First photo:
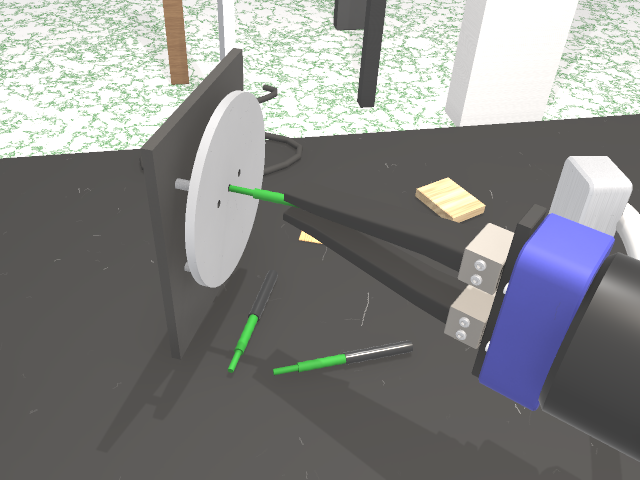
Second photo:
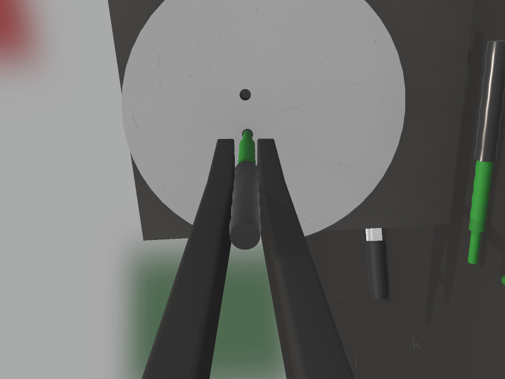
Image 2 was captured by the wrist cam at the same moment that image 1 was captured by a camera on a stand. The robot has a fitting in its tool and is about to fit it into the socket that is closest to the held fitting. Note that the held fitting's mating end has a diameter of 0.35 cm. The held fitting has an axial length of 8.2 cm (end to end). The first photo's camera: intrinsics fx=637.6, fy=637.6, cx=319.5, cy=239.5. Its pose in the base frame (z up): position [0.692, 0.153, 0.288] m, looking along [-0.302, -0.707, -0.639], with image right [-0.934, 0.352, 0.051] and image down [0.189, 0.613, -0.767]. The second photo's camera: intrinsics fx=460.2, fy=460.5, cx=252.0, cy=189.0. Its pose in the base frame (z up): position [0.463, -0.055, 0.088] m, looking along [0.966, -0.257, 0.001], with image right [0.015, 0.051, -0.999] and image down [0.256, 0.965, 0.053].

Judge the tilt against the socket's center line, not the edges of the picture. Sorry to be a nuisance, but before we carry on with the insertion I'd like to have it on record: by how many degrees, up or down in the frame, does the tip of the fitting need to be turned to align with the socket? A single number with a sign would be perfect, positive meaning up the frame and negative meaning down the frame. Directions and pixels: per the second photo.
-2°

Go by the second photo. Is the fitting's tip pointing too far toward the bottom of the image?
No

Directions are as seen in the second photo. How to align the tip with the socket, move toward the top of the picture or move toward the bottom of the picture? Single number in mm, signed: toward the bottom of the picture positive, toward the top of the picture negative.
0
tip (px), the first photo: x=230, y=188
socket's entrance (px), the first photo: x=229, y=188
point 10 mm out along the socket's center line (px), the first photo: x=247, y=191
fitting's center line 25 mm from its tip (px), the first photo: x=274, y=197
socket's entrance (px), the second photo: x=247, y=134
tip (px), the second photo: x=247, y=134
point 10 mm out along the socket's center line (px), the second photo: x=247, y=140
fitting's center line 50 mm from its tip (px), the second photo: x=246, y=182
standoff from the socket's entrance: 0 mm
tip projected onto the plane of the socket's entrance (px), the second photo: x=247, y=134
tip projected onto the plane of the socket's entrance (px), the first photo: x=229, y=188
